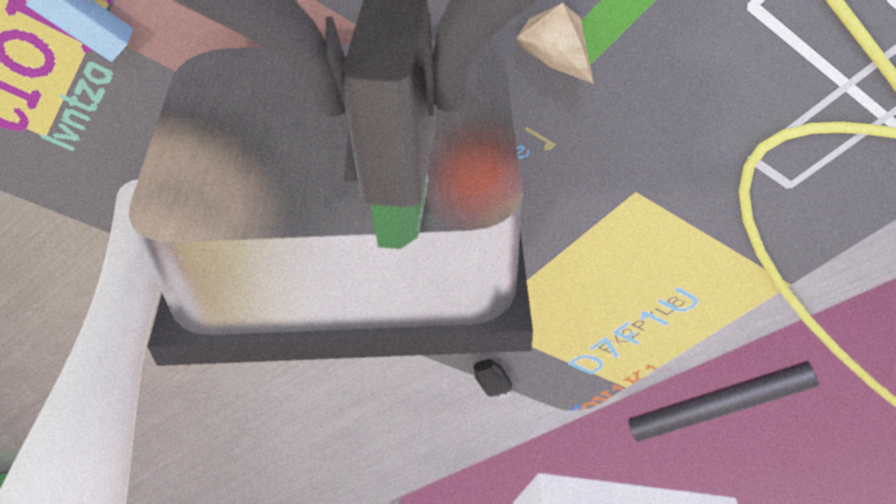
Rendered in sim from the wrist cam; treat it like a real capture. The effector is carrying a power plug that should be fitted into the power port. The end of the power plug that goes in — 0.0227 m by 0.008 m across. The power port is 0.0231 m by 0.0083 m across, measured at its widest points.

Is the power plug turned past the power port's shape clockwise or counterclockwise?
clockwise
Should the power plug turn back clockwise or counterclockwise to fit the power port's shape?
counterclockwise
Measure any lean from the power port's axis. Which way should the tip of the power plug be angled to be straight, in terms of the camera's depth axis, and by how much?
Toward the camera, 6°
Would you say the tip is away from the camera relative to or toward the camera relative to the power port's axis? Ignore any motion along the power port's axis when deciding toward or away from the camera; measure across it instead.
Toward
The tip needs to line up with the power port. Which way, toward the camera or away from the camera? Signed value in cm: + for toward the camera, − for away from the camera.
-2.37
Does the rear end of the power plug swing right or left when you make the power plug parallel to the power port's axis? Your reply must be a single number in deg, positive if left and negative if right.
-1
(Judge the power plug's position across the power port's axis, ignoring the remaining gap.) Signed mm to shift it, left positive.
7.7 mm
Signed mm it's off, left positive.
-7.7 mm
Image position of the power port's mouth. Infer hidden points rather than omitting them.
(364, 147)
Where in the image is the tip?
(405, 207)
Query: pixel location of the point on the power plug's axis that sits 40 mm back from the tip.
(389, 60)
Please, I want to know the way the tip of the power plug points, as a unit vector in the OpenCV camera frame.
[0.02, 0.59, 0.81]
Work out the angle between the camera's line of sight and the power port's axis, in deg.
50°
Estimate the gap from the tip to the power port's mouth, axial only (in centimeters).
0.22 cm
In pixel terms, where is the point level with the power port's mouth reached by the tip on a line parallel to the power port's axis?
(405, 214)
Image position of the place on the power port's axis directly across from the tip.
(363, 140)
